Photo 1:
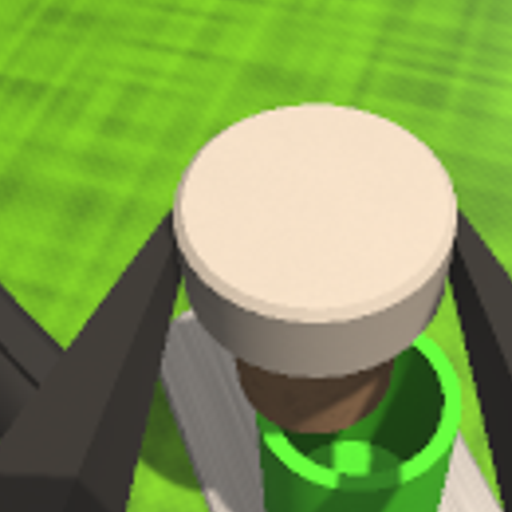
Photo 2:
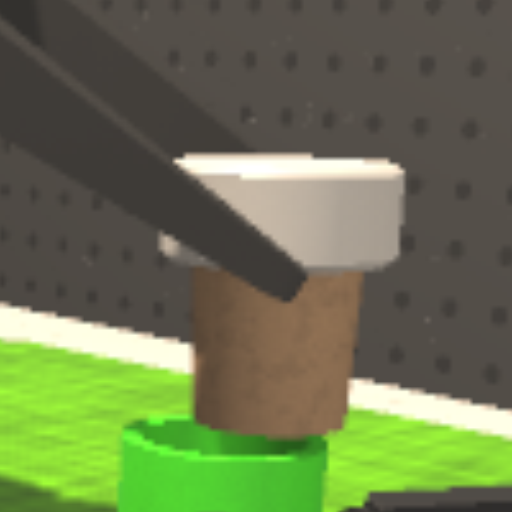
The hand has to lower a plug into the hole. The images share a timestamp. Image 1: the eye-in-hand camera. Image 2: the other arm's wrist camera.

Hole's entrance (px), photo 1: (358, 397)
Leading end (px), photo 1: (314, 365)
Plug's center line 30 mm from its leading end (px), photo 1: (315, 222)
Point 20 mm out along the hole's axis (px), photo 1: (364, 309)
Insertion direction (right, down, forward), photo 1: [0.00, 0.64, 0.77]
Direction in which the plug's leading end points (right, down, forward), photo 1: [0.00, 0.62, 0.78]
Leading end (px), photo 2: (268, 420)
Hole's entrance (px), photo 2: (224, 436)
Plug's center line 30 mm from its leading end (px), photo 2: (281, 194)
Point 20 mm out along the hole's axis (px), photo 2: (235, 287)
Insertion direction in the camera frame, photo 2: [-0.03, 0.95, 0.30]
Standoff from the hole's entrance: 1.7 mm
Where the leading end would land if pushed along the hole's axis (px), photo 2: (267, 432)
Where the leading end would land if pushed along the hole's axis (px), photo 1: (314, 372)
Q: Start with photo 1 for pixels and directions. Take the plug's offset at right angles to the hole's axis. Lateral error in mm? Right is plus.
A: -5.9 mm
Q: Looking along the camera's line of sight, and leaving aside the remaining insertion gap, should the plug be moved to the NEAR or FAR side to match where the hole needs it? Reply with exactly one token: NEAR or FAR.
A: NEAR
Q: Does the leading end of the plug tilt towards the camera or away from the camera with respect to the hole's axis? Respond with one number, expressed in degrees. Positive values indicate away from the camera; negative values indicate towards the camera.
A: 1
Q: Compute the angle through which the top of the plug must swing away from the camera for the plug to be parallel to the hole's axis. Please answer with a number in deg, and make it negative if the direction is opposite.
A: 1
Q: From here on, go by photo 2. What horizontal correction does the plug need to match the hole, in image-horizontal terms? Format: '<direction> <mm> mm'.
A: left 5.6 mm
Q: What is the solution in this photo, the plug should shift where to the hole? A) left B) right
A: A
